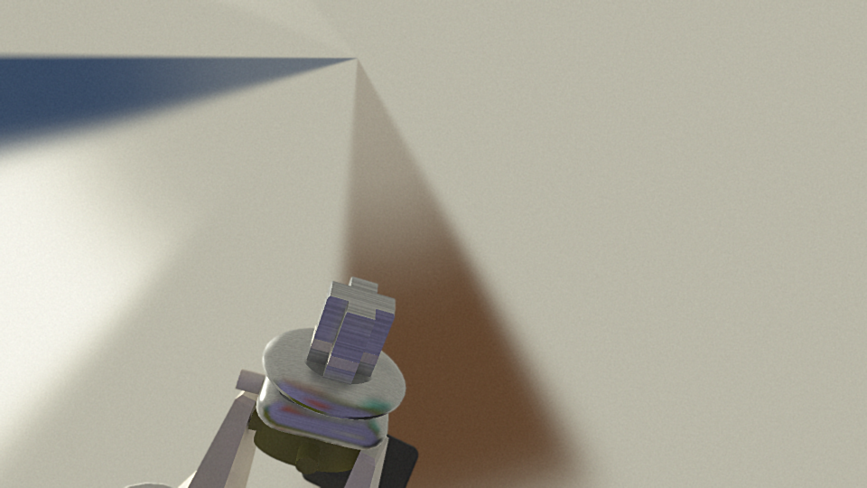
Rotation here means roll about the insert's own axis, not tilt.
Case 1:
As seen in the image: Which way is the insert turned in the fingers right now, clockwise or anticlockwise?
Anticlockwise
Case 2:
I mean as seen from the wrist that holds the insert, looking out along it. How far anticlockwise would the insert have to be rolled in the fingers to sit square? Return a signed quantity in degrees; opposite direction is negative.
16
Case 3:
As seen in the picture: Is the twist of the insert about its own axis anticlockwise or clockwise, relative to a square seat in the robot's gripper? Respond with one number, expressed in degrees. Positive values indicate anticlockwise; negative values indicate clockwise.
16
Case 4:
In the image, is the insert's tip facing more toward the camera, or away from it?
Toward
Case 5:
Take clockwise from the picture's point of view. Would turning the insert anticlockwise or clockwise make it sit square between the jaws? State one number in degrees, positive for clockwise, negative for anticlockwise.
16
